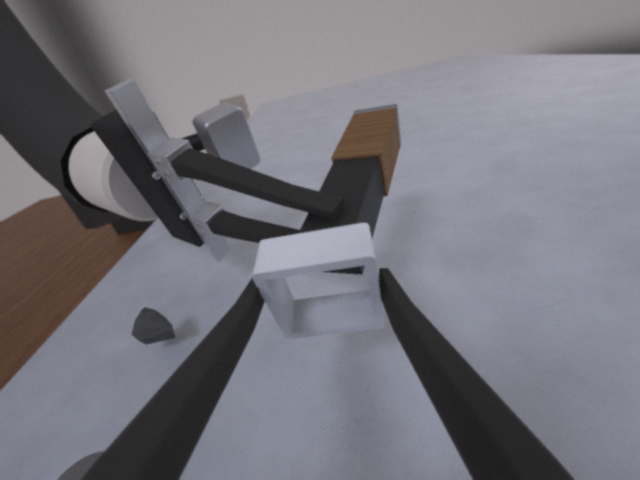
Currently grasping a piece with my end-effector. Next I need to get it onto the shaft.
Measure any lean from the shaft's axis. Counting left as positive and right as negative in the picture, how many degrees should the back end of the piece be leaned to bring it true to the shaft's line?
15.6°
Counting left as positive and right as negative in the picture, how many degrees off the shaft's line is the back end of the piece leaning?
-15.6°
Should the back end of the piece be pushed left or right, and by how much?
Left, 15.6°
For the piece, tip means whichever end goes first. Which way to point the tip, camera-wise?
Toward the camera.
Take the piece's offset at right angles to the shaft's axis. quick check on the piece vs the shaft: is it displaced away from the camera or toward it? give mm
toward the camera, 1.7 mm
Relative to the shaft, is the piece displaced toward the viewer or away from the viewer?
Toward the viewer
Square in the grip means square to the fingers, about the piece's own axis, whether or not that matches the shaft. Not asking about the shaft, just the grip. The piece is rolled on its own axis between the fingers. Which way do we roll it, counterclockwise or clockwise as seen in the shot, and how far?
Clockwise, 11.5°
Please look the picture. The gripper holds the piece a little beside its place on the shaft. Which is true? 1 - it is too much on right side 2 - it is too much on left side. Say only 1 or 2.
2
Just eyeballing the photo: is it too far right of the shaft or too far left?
It's too far left.
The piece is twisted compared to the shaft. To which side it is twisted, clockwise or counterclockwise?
Clockwise
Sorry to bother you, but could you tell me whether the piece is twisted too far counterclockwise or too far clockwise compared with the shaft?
Clockwise
